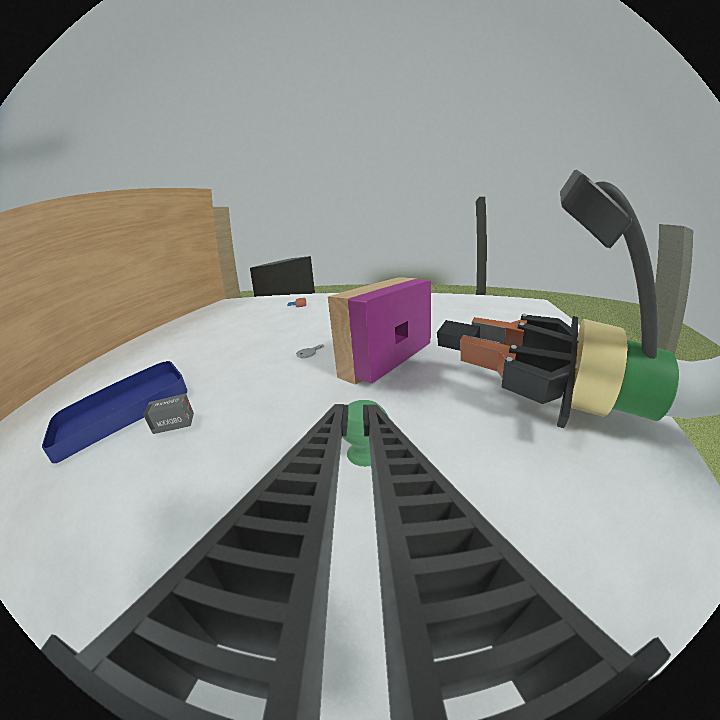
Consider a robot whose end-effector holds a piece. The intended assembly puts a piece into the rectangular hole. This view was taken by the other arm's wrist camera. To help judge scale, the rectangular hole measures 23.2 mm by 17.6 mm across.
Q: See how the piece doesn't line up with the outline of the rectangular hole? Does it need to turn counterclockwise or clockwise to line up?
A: clockwise
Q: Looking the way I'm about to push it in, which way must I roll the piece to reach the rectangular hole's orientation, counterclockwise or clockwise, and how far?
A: Clockwise, 16.9°.
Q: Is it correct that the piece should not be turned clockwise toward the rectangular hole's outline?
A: No
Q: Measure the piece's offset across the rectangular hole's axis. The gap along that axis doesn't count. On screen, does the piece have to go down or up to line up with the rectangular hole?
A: Down
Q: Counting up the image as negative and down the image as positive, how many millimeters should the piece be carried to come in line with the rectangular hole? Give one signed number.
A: +7 mm
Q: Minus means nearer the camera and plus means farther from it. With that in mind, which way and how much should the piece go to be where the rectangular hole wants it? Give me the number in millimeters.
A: -7 mm
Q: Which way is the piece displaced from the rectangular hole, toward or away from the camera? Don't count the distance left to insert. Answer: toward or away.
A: away
